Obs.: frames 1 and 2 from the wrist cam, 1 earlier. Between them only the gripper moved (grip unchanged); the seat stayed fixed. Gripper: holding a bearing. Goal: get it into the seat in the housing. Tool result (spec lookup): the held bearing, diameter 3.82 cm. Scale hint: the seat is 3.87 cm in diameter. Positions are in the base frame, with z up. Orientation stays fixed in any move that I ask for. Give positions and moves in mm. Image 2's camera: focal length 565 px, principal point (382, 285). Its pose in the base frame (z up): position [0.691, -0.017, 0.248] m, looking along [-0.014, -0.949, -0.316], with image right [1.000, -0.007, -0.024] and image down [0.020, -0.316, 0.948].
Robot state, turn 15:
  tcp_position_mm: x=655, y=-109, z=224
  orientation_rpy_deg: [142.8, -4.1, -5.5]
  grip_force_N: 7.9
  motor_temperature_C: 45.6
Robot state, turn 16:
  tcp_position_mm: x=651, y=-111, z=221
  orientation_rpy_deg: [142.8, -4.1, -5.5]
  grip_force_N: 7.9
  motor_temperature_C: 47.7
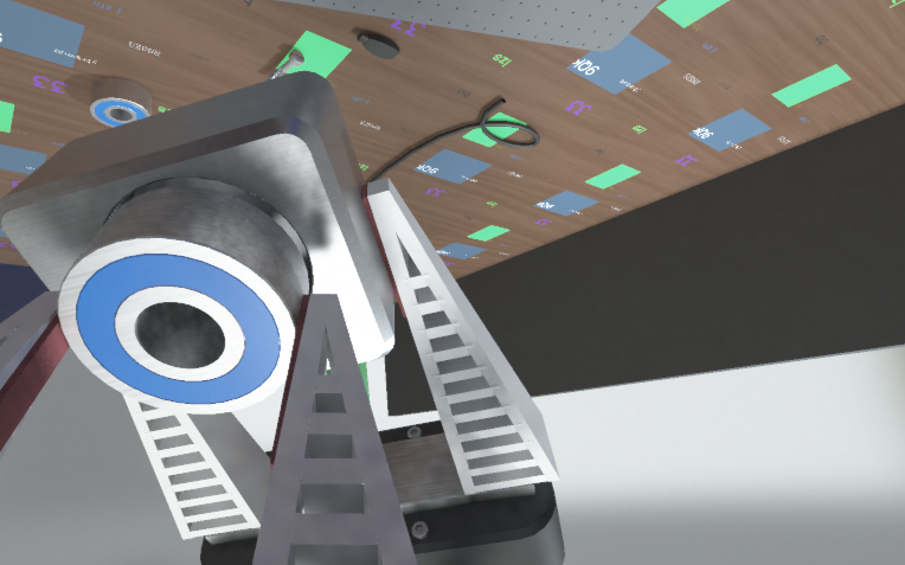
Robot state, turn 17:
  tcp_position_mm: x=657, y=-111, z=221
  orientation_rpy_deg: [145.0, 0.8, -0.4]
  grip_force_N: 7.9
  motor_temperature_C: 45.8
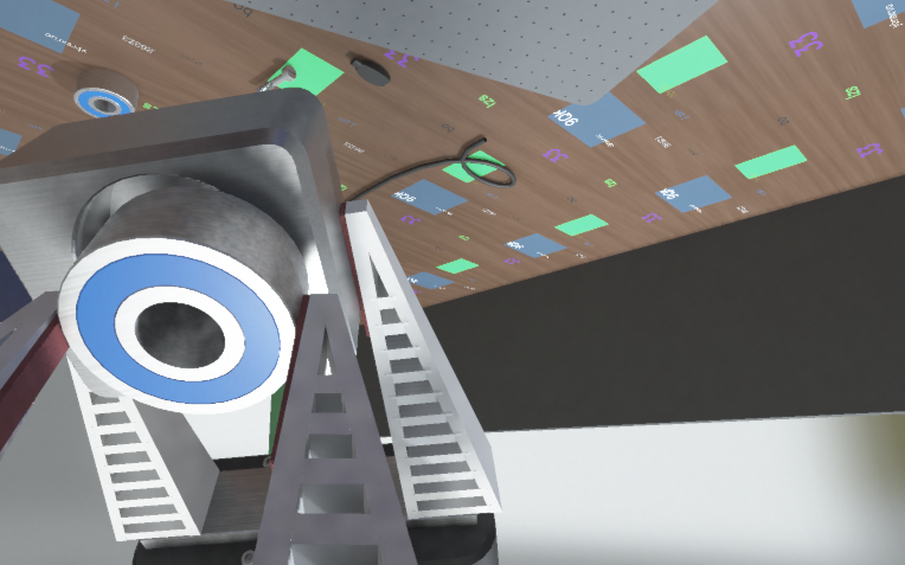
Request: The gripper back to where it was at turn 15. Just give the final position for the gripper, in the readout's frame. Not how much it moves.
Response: x=655, y=-109, z=224
